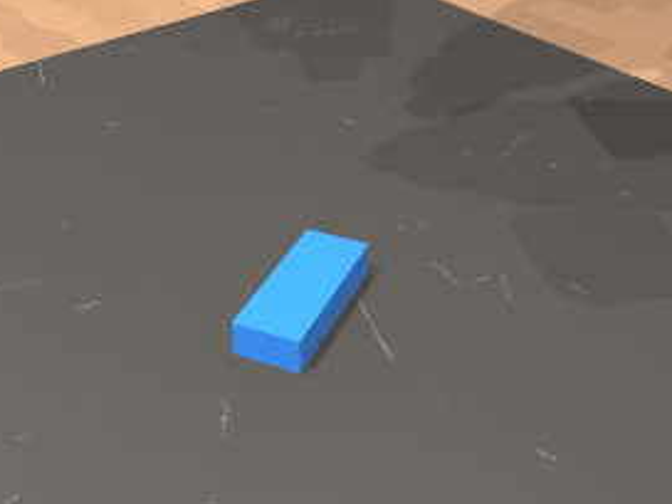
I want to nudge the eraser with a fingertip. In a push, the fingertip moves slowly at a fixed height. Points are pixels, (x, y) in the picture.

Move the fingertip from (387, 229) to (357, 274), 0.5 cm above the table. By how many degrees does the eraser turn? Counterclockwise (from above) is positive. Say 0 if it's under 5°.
-7

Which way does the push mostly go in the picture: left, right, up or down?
down
